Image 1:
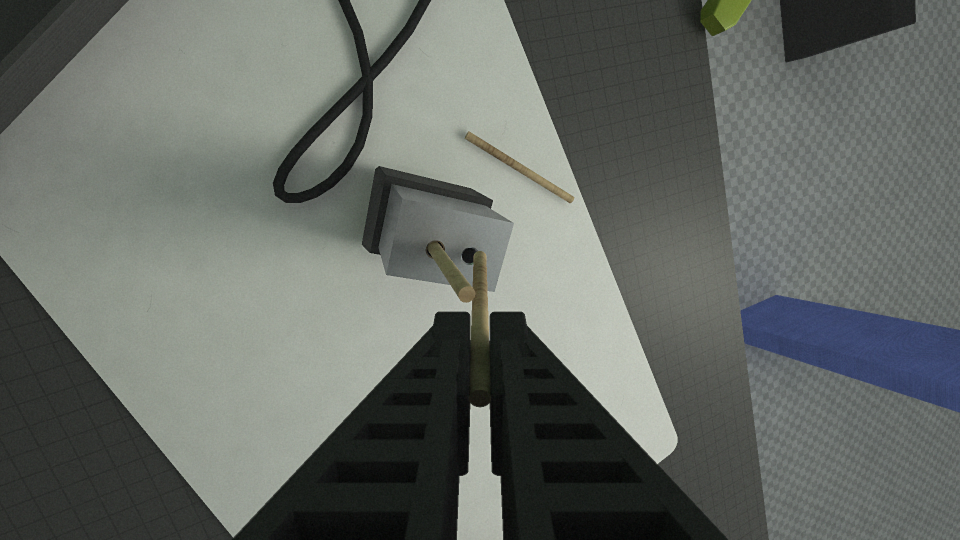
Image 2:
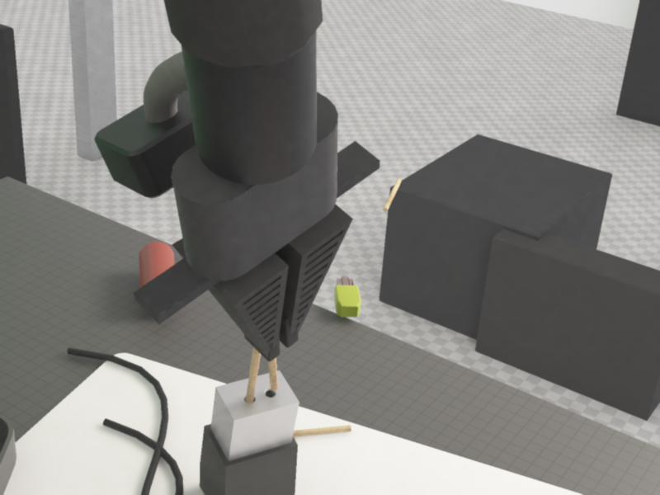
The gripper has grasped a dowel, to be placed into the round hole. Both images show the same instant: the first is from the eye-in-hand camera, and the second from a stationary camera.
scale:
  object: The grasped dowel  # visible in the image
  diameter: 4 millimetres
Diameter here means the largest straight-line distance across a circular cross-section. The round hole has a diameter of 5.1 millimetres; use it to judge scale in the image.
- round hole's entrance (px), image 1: (470,256)
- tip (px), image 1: (480,256)
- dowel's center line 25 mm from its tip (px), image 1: (480,294)
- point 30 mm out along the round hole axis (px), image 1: (501,289)
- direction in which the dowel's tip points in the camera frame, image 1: [0.00, -0.42, 0.91]
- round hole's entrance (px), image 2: (270,393)
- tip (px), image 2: (274,387)
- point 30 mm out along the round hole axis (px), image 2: (277,350)
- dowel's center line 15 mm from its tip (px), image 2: (273,372)
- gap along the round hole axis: 2 mm
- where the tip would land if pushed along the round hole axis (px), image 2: (273,390)
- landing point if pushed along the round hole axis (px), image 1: (477,254)
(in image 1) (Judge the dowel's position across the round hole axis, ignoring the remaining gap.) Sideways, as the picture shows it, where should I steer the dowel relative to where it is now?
Further left
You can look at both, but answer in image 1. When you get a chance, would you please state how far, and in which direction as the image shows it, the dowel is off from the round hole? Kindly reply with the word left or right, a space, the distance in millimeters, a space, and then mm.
right 3 mm
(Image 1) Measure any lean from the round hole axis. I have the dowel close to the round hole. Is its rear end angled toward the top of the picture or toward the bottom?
Bottom
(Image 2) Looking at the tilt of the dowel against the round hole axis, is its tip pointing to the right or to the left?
right
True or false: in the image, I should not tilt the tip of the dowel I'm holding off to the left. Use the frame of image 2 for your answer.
False
